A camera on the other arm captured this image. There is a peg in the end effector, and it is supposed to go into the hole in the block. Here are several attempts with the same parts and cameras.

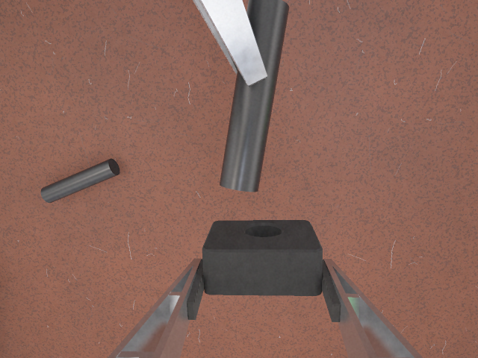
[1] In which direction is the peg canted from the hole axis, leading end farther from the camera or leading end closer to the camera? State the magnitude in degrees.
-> 5 degrees closer

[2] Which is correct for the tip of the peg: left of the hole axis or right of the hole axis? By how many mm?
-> 8 mm left

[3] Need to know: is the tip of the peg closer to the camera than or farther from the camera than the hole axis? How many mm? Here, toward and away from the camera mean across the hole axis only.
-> 12 mm closer

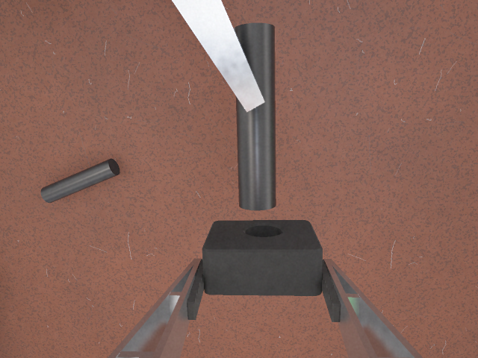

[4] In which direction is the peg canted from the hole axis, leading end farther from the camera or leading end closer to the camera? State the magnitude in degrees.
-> 0 degrees

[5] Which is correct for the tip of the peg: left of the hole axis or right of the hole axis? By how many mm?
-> 2 mm left

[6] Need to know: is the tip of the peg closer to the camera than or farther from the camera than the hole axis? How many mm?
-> 7 mm closer

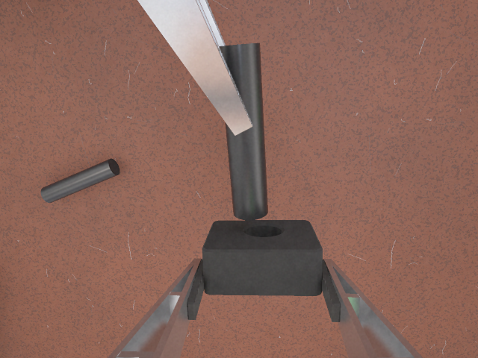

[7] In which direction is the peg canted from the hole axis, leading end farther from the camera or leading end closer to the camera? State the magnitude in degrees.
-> 10 degrees farther

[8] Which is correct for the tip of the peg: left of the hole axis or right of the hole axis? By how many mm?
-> 5 mm left

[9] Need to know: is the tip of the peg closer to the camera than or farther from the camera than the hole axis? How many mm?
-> 0 mm

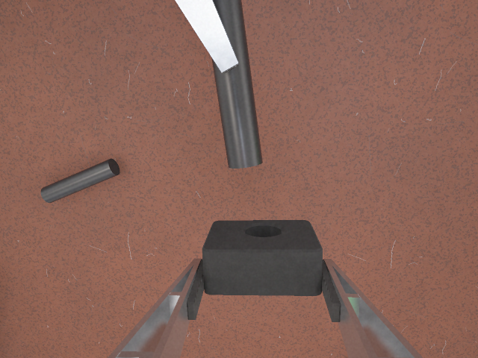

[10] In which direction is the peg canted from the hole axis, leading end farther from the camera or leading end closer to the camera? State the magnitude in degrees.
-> 2 degrees farther

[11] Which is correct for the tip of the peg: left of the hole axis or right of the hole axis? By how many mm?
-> 6 mm left

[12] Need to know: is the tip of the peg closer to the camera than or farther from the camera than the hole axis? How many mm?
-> 4 mm farther

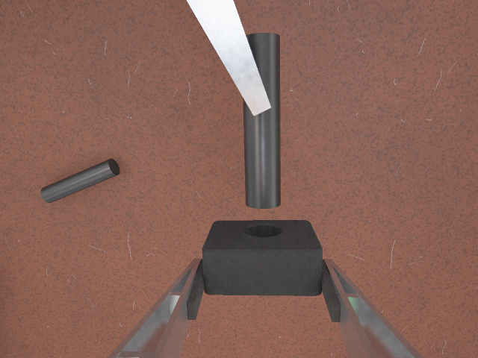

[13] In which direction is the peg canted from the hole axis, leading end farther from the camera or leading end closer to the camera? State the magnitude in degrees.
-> 0 degrees

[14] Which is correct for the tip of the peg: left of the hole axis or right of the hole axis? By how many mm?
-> 0 mm

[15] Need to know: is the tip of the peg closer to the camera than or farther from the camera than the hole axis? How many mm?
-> 0 mm

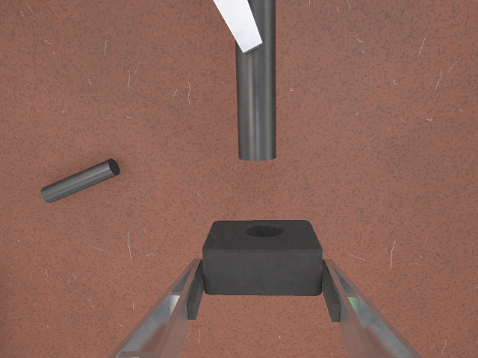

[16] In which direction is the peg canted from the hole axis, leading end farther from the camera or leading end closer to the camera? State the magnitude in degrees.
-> 3 degrees farther

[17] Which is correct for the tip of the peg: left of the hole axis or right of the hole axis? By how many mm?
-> 2 mm left

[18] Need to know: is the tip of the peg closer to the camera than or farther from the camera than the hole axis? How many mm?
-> 5 mm closer
